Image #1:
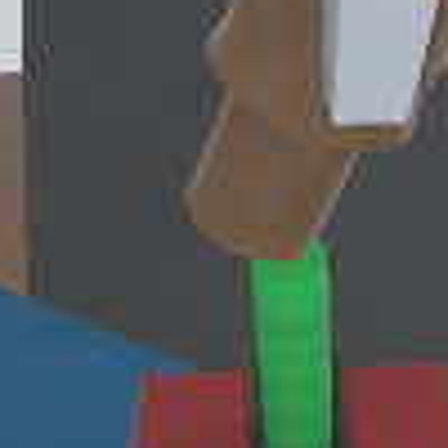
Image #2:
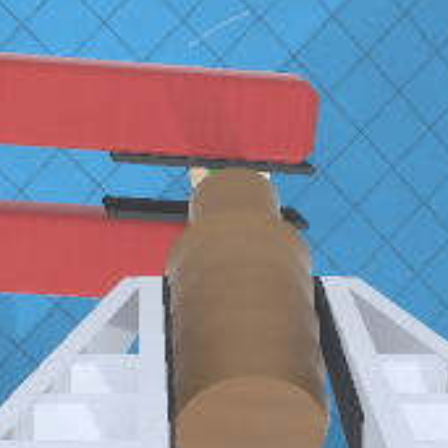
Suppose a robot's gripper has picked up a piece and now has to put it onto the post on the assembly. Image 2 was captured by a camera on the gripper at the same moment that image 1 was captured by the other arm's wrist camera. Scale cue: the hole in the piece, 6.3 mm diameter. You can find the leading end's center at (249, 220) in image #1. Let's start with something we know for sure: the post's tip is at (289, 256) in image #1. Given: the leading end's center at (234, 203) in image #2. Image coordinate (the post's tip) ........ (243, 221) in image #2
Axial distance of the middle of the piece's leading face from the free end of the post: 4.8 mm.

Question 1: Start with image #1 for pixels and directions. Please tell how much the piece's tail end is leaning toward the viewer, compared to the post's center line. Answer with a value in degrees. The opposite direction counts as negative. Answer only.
-2
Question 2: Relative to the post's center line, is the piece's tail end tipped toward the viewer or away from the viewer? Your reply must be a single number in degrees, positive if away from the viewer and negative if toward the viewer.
2
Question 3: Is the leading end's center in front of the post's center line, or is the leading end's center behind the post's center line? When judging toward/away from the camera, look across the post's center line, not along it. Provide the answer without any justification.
in front
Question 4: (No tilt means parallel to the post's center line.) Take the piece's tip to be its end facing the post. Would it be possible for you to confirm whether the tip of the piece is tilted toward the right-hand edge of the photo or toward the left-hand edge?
It is tilted toward the left-hand edge.
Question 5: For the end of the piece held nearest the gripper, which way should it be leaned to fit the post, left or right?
left
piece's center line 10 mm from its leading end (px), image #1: (300, 108)
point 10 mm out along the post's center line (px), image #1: (283, 146)
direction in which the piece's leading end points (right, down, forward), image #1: [-0.36, 0.84, 0.41]
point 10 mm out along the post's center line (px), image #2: (248, 239)
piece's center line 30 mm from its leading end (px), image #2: (246, 379)
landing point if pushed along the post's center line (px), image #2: (232, 196)
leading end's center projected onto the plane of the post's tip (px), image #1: (252, 270)
